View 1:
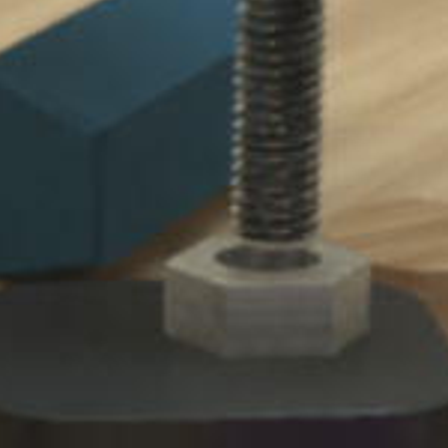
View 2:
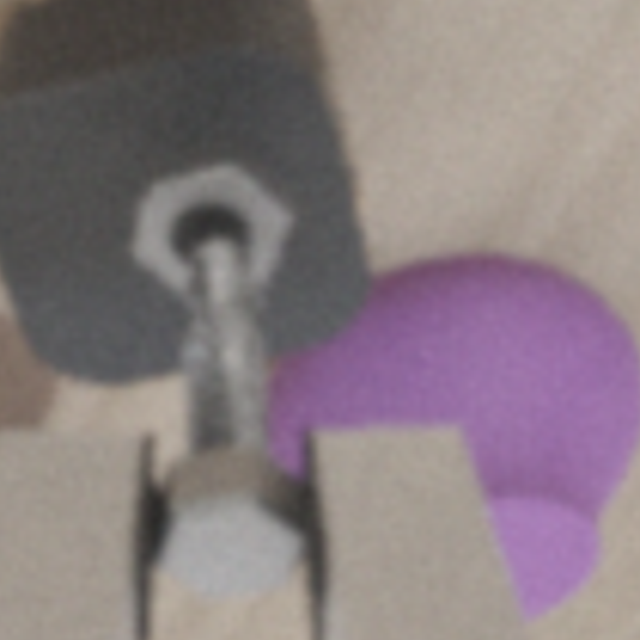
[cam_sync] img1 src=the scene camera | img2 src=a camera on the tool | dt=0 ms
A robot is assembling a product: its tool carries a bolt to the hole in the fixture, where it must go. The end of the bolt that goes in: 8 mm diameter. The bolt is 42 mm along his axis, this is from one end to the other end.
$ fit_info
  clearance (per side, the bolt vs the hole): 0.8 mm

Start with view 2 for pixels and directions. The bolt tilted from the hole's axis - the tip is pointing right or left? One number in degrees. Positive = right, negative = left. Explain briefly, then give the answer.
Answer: Tip at x=220, y=270
30 mm back along its center line: x=227, y=459
If it were straight, that would be at x=220, y=458
The difference has a component of 6.4 px right
At about 10.9 px/mm, that's 6.4 / 10.9 = 0.6 mm
Its rear end leans asin(0.6 / 30) = 1° that way, so its tip points left
=> -1
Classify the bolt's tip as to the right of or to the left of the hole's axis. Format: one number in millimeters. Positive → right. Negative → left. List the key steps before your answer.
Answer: Tip at x=220, y=270, hole at x=210, y=237
Gap along the axis ≈ 2.4 mm
Pushed straight in, it lands at x=220, y=257
Its miss has a component of 9.2 px right
Scale that way ≈ 9.04 px/mm
Offset = 9.2 / 9.04 = 1.0 mm
=> 1.0
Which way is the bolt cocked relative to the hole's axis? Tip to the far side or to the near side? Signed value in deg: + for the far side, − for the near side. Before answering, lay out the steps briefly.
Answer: Tip at x=220, y=270
30 mm back along its center line: x=227, y=459
If it were straight, that would be at x=220, y=458
The difference has a component of 1.2 px to the far side
At about 7.92 px/mm, that's 1.2 / 7.92 = 0.2 mm
Its rear end leans asin(0.2 / 30) = 0° that way
=> 0
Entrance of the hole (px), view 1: x=267, y=257
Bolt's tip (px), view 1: x=274, y=239
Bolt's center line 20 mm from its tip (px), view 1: x=281, y=15
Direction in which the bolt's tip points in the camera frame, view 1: [0.00, 0.97, 0.24]
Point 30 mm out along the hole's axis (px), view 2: x=209, y=419
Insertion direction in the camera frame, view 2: [-0.01, -0.43, 0.90]
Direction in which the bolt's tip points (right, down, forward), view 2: [-0.03, -0.44, 0.90]
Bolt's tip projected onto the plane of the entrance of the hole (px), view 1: x=274, y=266
